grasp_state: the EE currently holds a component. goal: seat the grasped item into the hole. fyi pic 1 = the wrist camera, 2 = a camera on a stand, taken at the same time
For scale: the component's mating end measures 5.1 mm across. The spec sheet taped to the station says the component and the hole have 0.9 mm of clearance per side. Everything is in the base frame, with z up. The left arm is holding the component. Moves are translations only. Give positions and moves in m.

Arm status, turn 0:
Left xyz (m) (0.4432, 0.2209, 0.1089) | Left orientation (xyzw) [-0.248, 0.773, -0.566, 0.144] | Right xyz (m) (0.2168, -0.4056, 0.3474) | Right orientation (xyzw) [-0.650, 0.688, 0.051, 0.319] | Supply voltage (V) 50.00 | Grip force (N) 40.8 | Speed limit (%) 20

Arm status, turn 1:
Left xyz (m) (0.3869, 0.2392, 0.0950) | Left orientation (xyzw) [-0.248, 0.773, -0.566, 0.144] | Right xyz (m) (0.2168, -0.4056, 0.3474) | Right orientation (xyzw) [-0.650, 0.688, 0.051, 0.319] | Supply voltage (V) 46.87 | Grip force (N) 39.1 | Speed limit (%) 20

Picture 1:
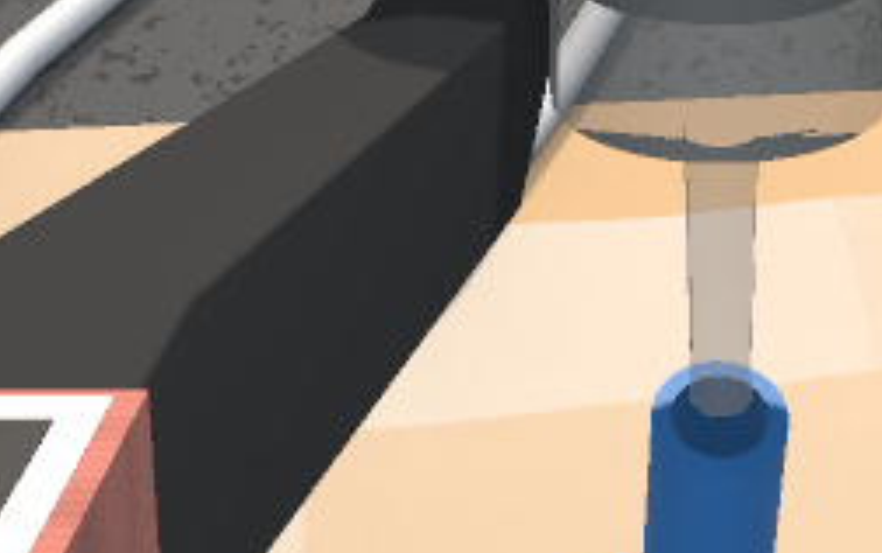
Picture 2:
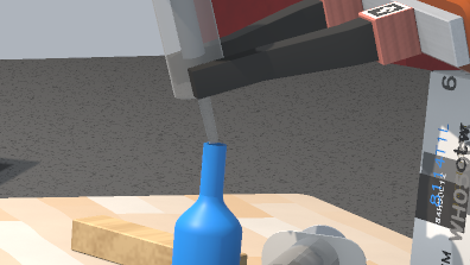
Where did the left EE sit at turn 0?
(0.4432, 0.2209, 0.1089)

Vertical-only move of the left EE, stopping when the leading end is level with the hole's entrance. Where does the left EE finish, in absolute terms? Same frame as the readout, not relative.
(0.3869, 0.2392, 0.0942)
